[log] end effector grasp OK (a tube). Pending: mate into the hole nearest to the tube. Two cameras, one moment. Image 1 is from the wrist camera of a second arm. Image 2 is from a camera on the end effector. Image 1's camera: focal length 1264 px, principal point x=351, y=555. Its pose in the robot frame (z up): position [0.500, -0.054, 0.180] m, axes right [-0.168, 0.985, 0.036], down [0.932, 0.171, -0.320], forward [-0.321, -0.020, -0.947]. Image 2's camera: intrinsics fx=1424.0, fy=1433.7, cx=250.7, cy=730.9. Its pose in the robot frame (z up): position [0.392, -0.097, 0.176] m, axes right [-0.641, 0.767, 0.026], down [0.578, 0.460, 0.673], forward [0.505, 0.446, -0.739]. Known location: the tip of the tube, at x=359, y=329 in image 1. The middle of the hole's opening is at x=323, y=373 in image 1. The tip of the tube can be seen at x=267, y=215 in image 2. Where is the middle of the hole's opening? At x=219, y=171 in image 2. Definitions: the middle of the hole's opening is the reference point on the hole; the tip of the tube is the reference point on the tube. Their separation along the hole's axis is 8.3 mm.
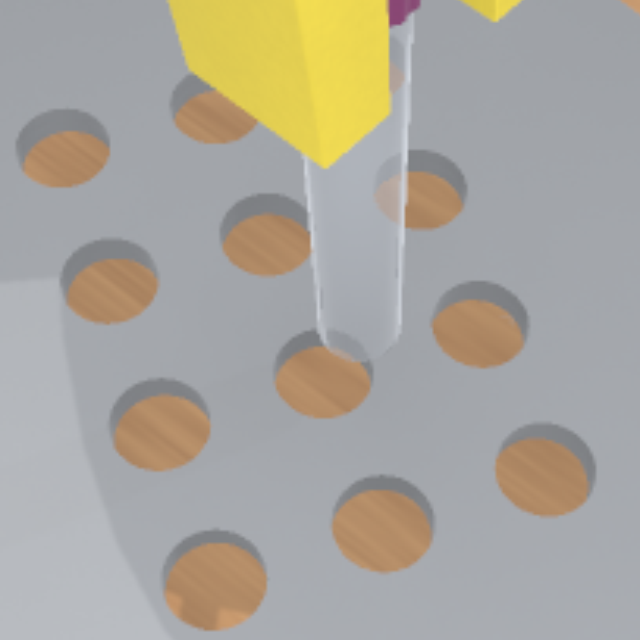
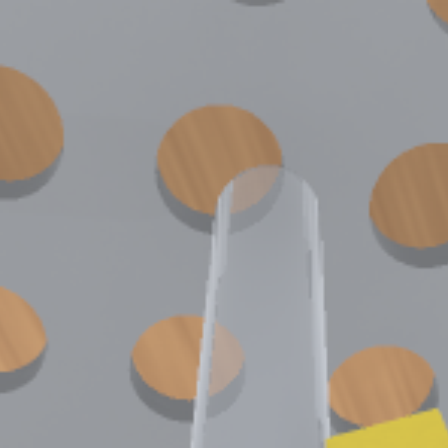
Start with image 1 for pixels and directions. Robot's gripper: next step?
Tilt the tube's tail end 3° right, pivoting on its tip. Shift the tube 3.9 mm left and 1.7 mm closer to the camera. Then push it straight in.
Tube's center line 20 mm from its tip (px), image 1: x=357, y=231
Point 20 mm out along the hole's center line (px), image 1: x=326, y=286
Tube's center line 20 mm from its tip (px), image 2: x=264, y=312
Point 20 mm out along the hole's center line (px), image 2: x=221, y=264
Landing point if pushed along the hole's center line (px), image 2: x=264, y=179
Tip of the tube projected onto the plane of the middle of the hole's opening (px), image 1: x=356, y=362
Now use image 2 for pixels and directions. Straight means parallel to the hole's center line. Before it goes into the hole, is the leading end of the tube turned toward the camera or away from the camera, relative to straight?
away
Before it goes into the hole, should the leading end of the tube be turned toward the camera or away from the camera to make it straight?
toward
